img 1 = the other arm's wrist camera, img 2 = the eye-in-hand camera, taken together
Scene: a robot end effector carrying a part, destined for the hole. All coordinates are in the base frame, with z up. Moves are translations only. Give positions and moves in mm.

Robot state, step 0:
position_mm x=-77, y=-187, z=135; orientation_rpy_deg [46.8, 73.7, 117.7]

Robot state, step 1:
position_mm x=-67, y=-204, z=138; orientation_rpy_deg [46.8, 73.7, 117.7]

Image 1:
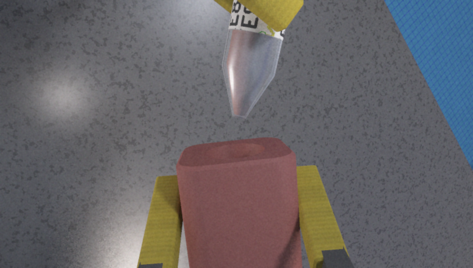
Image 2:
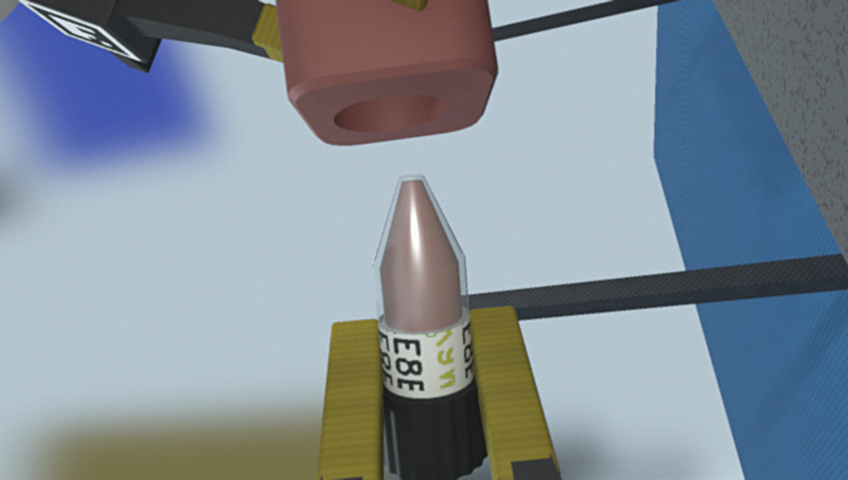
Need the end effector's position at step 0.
x=-77, y=-187, z=135
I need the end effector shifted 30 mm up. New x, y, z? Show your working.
Now at x=-67, y=-204, z=138
Move by x=0, y=0, z=30
x: -67 + 0 = -67
y: -204 + 0 = -204
z: 138 + 30 = 168
Final answer: x=-67, y=-204, z=168
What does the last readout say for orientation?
[46.8, 73.7, 117.7]
